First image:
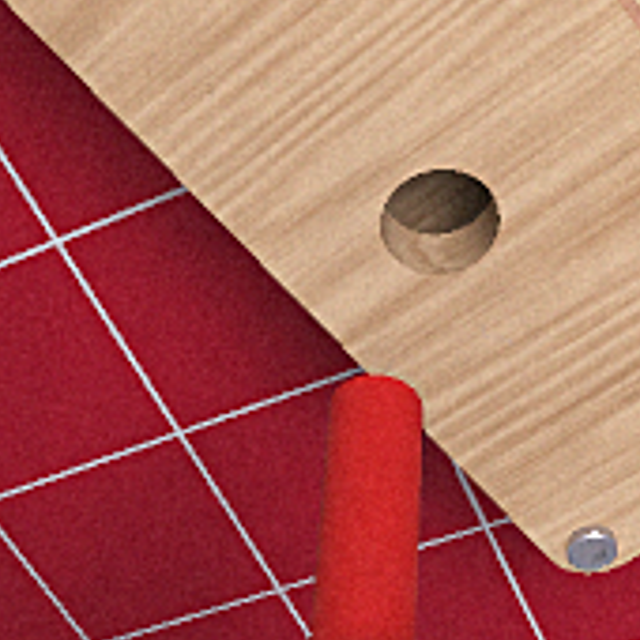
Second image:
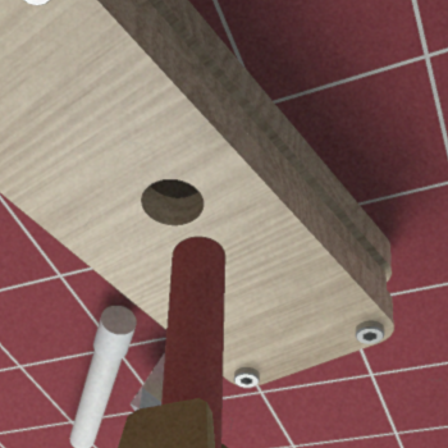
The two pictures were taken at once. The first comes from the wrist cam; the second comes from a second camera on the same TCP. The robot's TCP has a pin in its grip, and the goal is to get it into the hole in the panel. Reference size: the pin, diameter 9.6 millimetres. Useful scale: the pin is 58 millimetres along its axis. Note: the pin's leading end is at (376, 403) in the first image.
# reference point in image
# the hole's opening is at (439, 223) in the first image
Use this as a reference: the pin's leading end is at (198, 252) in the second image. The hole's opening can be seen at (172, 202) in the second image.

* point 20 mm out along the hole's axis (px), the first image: (446, 336)
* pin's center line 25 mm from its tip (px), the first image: (365, 589)
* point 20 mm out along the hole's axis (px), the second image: (162, 279)
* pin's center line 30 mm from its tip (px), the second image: (192, 382)
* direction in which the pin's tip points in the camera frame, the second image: [0.08, -0.81, 0.58]
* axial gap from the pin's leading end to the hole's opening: 20.2 mm
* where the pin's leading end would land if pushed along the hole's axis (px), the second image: (207, 173)
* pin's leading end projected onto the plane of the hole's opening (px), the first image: (375, 288)

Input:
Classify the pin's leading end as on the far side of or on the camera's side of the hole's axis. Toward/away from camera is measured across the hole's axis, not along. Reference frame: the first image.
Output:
far side

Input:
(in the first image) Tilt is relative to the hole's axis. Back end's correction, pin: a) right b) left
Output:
a

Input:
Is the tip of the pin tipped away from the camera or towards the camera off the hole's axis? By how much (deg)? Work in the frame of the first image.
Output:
towards, 5°

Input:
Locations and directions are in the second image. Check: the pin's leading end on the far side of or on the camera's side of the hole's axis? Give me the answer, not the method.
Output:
camera's side

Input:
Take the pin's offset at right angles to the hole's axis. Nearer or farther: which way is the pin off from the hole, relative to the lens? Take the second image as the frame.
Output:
Nearer

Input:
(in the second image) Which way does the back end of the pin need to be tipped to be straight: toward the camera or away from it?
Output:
The back end needs to be tipped away from the camera.

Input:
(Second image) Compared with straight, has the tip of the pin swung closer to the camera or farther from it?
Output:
farther

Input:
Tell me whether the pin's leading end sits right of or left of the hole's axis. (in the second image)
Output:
right

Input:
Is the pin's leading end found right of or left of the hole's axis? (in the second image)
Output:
right
